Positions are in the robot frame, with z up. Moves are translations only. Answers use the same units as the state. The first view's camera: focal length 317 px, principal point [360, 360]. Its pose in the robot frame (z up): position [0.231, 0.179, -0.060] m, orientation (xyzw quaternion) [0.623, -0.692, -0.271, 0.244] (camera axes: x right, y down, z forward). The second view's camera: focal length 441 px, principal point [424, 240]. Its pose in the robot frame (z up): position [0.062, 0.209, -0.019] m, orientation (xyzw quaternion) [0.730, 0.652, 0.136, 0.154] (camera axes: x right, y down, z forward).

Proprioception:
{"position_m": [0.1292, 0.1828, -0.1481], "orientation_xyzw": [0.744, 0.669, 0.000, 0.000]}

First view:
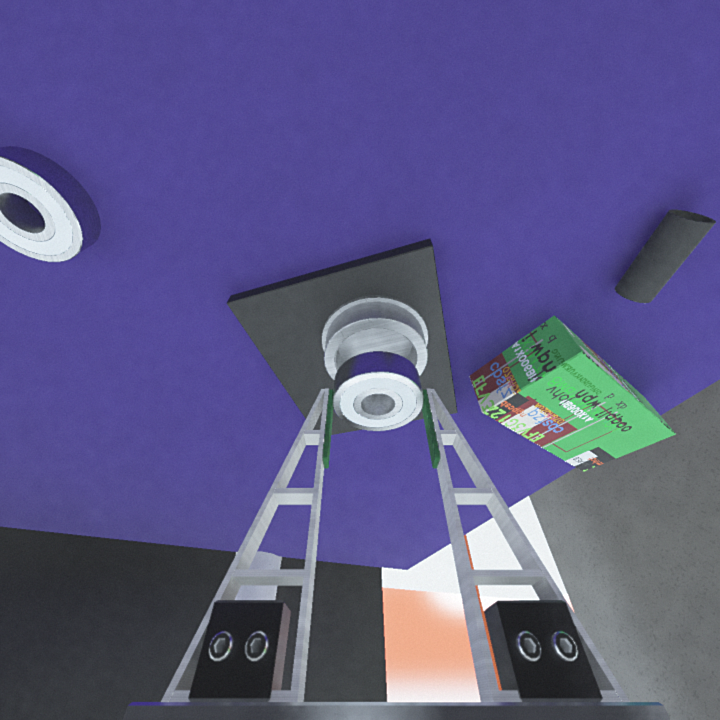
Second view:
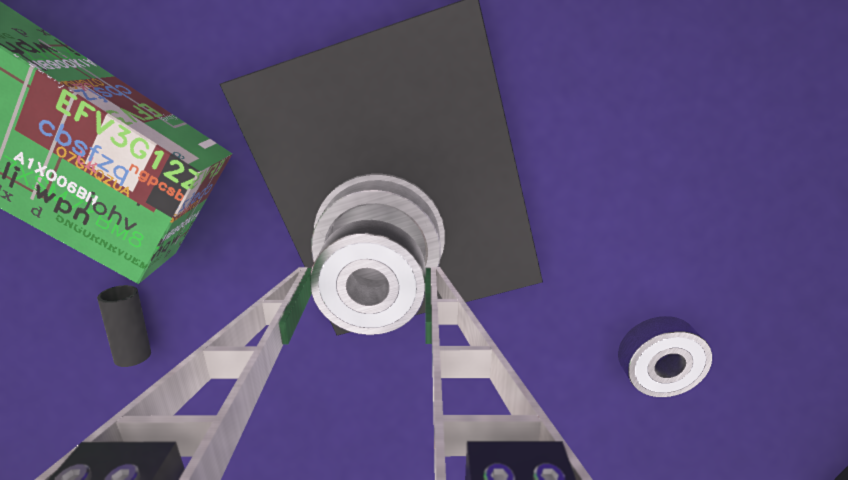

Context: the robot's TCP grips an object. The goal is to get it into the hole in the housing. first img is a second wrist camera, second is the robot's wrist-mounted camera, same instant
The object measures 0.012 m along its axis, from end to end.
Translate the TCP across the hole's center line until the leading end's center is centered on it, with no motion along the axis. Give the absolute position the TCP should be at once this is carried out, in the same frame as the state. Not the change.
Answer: [0.1292, 0.1828, -0.1481]
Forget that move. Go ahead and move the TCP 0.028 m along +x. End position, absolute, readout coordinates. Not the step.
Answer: [0.1572, 0.1828, -0.1481]
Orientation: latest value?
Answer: [0.744, 0.669, 0.000, 0.000]
